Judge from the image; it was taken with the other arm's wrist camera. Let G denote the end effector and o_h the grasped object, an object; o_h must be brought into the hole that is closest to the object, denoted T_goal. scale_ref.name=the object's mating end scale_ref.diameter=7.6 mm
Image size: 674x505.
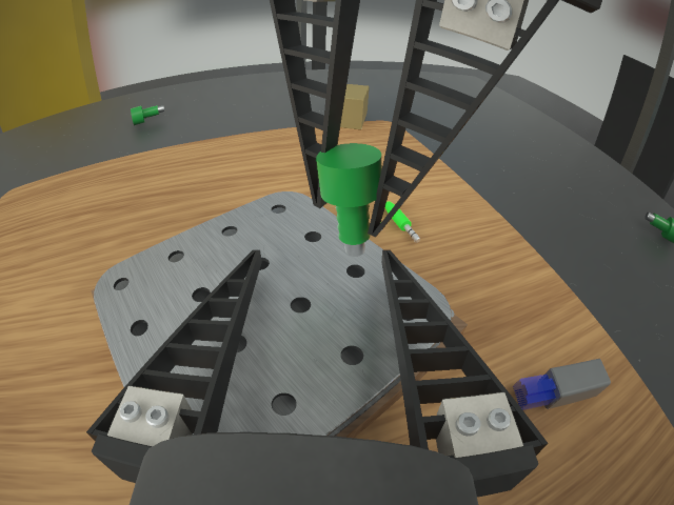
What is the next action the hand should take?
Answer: Swing the object's back end 7 degrees right and 2 degrees toward the camera, pivoting on its tip. Shift the object 1.0 mm right and 5.0 mm away from the camera. Then push it straight in.

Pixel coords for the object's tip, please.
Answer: [355, 250]

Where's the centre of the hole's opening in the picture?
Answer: [355, 271]

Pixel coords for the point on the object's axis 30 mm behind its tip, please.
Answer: [350, 180]

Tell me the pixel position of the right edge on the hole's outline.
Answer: [365, 272]

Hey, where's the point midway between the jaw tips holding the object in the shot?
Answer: [347, 216]

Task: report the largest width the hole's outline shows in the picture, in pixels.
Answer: 19 px

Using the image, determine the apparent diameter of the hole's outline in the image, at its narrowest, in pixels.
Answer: 13 px

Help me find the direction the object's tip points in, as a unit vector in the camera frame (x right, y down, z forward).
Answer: [0.08, 0.77, 0.63]

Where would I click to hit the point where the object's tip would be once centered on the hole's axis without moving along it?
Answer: [358, 242]

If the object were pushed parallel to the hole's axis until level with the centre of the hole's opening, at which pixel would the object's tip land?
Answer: [352, 279]

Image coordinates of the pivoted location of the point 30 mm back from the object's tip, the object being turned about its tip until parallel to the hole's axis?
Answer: [362, 182]

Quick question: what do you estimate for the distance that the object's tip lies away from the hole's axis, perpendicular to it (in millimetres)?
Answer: 5.1 mm
